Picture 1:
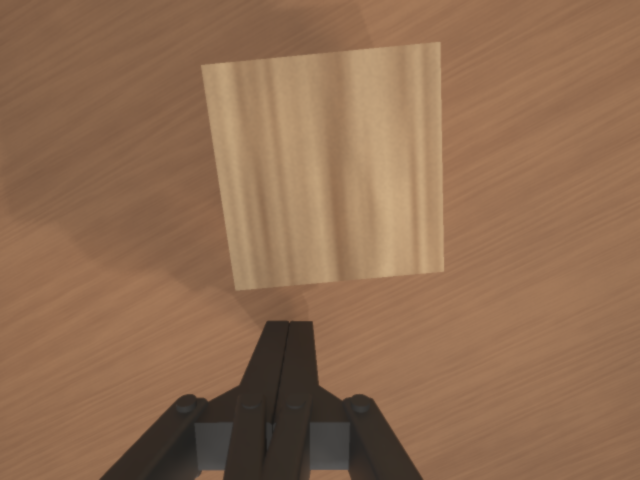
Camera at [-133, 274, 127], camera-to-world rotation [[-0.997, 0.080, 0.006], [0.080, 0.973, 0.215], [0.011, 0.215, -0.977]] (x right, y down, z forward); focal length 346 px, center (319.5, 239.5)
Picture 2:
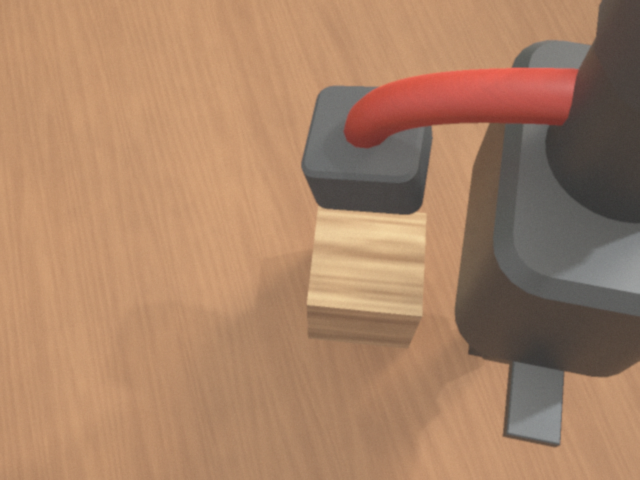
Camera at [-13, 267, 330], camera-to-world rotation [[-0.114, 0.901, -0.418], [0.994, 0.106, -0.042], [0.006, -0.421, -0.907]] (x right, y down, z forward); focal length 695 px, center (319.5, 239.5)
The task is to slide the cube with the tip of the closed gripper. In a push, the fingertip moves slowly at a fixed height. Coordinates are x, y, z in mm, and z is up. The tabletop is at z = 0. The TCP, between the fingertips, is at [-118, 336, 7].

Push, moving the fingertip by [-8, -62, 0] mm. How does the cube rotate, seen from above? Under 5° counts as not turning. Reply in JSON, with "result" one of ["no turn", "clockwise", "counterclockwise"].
{"result": "clockwise"}
